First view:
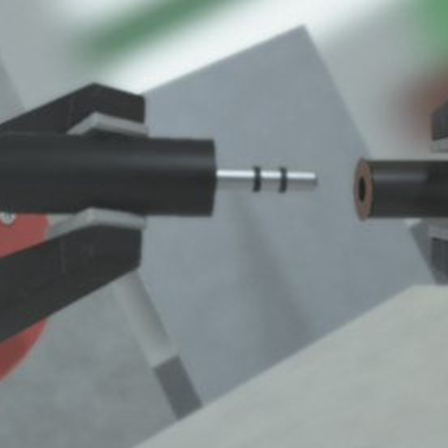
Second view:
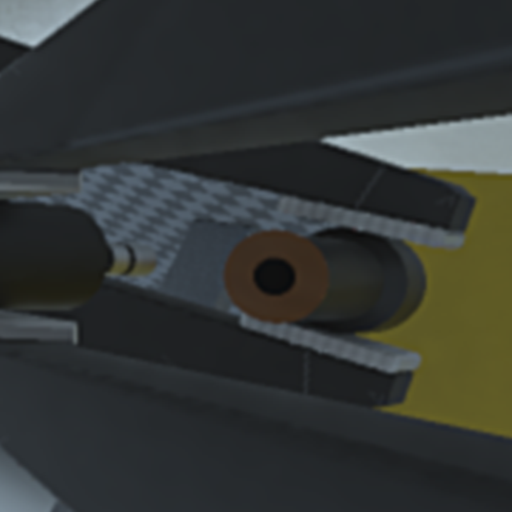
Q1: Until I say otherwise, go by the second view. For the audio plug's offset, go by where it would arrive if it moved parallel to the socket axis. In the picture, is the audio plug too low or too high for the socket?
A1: It's too high in the picture.

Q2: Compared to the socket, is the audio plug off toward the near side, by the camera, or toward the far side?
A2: Toward the far side, 8.7 mm.

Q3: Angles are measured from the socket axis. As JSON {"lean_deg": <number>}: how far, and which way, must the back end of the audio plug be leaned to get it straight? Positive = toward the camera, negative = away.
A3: {"lean_deg": 4}

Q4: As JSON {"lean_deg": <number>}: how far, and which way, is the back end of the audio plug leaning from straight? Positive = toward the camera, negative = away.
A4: {"lean_deg": -4}

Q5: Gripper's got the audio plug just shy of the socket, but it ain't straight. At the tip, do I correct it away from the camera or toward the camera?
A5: Away
